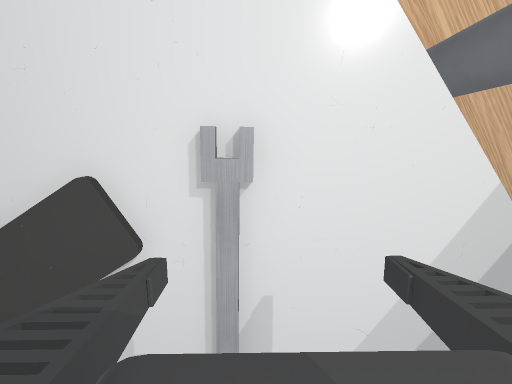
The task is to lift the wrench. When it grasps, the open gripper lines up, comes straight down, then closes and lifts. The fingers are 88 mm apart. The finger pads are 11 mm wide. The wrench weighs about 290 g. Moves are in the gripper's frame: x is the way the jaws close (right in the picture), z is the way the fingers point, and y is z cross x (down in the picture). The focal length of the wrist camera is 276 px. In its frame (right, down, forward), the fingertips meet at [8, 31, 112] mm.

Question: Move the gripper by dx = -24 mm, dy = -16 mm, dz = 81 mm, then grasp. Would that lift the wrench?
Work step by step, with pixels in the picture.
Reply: Open fingertips: [166, 195] and [294, 194]
Their height above the table: 17 mm
Way in: clear.
Between the pads: nothing. They close 7 mm short of it.
Answer: No

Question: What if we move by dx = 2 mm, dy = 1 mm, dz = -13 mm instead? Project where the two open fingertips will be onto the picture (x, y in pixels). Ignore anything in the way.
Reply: [163, 288] and [406, 286]

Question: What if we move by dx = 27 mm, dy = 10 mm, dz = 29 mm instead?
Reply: [237, 261] and [407, 260]

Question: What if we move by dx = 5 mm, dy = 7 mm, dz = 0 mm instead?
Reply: [181, 285] and [395, 282]

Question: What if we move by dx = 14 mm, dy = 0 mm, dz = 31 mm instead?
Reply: [212, 242] and [381, 241]
